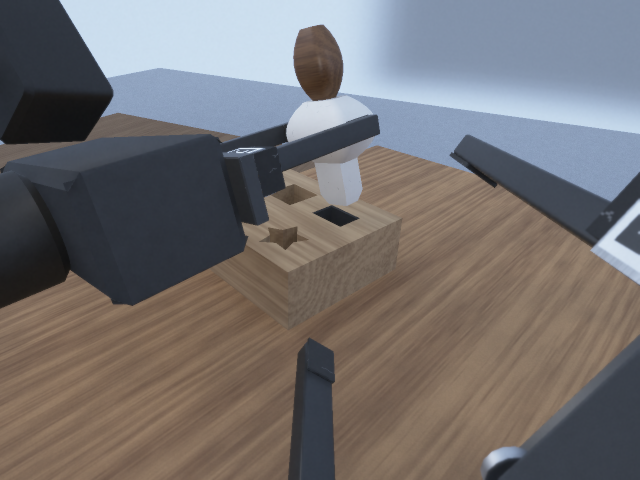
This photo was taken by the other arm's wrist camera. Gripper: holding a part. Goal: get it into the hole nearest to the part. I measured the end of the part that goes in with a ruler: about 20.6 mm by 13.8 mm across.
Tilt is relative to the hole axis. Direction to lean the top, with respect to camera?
Toward the camera.
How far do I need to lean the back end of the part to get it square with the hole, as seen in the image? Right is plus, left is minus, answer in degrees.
13°
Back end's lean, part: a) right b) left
b
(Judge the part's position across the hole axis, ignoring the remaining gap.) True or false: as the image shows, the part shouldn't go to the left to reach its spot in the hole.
False
